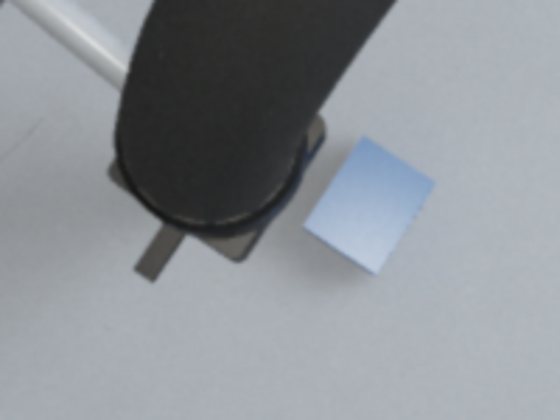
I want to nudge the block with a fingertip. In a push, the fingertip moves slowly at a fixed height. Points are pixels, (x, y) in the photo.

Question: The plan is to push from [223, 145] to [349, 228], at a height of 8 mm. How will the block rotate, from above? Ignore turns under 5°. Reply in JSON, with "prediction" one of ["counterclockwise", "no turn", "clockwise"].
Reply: {"prediction": "counterclockwise"}
